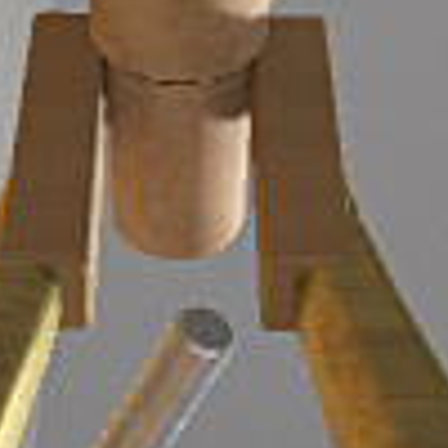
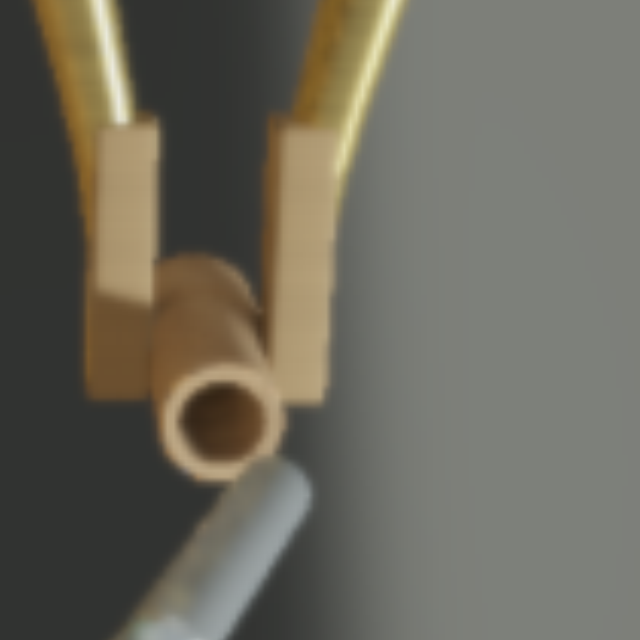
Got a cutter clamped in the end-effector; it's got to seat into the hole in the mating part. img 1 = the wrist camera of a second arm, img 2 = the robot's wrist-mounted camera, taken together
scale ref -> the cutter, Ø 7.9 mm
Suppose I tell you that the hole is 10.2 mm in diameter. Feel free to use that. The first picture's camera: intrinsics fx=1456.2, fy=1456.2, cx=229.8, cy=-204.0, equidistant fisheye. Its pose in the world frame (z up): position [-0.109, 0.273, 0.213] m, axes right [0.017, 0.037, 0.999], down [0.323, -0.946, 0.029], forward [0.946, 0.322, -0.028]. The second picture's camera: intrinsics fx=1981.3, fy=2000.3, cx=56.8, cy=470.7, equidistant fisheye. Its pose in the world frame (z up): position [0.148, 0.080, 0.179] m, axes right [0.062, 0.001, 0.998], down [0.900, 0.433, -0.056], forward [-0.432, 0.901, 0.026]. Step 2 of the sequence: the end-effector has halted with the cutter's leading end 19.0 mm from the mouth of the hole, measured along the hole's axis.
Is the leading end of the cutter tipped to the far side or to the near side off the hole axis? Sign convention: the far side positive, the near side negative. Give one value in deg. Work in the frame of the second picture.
+8
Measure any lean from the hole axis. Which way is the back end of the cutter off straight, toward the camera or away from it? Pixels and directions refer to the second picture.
Toward the camera, by 8°.
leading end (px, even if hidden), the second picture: [274, 489]
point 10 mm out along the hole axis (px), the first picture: [176, 276]
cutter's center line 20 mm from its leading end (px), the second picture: [224, 561]
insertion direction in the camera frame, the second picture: [-0.03, -0.38, 0.93]
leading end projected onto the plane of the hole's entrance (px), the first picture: [210, 215]
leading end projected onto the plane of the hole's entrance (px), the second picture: [253, 423]
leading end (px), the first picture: [207, 328]
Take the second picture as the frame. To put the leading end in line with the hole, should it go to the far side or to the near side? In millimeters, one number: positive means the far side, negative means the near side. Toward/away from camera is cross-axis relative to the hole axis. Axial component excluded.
-1
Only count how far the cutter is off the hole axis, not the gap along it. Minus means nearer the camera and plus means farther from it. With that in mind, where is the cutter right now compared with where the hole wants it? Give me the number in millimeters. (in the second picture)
+1 mm
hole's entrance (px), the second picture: [222, 423]
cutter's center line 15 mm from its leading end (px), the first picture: [160, 401]
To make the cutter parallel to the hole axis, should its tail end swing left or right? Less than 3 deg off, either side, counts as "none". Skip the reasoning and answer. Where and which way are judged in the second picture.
right
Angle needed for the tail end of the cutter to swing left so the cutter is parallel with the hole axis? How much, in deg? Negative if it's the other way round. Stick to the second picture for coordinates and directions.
-20
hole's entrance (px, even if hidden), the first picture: [177, 214]
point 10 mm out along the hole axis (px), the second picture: [231, 456]
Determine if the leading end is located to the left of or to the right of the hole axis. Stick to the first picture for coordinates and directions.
right
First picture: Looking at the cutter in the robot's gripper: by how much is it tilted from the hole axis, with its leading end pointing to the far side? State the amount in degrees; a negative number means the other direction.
+1
